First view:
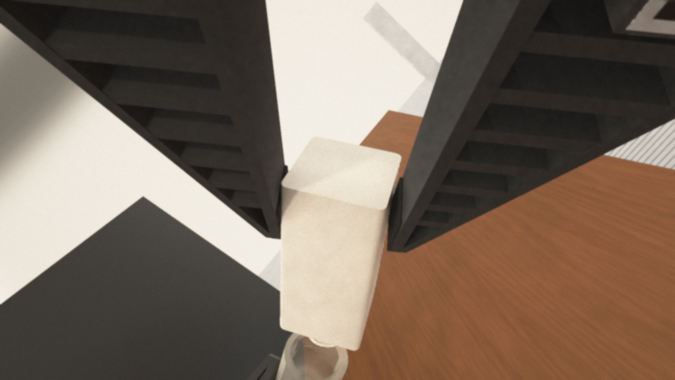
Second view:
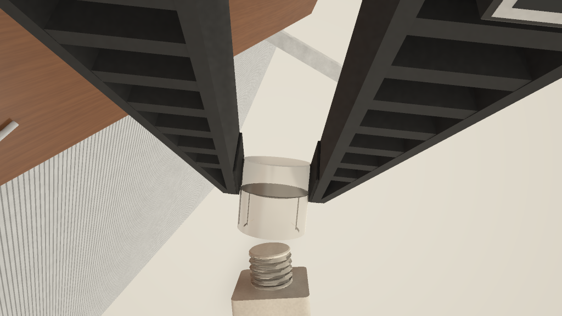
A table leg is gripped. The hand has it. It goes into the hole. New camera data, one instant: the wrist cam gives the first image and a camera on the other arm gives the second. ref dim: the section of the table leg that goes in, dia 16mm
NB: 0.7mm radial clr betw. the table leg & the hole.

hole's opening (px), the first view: (316, 354)
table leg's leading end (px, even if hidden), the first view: (327, 328)
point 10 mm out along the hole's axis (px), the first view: (322, 339)
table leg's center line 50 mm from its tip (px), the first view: (338, 226)
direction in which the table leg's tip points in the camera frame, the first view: [-0.08, 0.79, 0.61]
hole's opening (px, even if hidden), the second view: (271, 228)
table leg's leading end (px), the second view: (269, 248)
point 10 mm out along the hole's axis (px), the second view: (269, 255)
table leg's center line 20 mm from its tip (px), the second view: (273, 300)
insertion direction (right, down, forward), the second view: [0.09, -0.99, -0.12]
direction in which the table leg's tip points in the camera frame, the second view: [-0.07, -0.99, -0.07]
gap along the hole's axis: 0.0095 m
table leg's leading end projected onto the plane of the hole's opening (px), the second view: (271, 223)
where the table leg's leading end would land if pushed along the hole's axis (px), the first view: (321, 343)

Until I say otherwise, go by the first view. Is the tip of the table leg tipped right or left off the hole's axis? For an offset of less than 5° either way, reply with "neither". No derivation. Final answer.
right

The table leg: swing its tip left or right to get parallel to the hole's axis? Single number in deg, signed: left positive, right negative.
9

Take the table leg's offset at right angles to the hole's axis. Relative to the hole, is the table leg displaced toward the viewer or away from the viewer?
Away from the viewer

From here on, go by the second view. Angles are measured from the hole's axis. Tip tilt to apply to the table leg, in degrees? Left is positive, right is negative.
-9°

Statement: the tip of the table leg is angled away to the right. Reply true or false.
false
